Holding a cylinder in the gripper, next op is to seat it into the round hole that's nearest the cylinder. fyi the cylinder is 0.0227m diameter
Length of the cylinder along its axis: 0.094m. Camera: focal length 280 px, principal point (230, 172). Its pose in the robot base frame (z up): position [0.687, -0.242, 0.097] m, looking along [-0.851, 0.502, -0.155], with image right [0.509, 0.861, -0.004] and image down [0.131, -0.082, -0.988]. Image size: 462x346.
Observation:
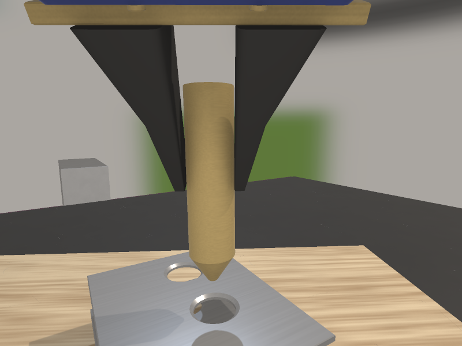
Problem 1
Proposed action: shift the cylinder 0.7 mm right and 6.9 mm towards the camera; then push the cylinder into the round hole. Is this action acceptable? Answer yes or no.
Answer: No. That move goes the wrong way. Move the cylinder 0.7 mm right and 6.9 mm away from the camera. Then push it straight in.

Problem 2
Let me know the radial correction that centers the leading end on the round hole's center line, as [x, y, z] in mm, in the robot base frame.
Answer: [-5.9, 3.8, 0.0]

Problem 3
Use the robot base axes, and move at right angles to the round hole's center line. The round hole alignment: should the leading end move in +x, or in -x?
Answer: -x

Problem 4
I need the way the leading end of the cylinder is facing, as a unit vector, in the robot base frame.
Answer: [-0.01, 0.01, -1.00]

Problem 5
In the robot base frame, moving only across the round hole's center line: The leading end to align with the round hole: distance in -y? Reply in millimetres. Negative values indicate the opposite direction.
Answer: -3.8

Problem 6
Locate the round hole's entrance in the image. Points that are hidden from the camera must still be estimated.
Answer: (214, 306)

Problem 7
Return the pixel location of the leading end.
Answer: (212, 278)

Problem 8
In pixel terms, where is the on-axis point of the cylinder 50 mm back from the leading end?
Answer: (210, 181)

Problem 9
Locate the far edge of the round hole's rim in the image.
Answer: (214, 294)

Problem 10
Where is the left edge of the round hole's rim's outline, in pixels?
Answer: (193, 307)

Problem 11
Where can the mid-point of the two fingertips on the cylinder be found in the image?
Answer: (210, 182)

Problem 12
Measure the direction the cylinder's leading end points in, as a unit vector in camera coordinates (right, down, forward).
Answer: [0.01, 0.99, 0.17]

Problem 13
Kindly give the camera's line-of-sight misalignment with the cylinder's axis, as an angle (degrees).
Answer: 59.9°

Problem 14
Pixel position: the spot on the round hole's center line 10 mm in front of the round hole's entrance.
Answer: (214, 289)

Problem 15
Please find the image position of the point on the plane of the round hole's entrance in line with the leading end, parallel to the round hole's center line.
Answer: (213, 315)

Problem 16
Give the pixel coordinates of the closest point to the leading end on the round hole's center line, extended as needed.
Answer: (214, 271)
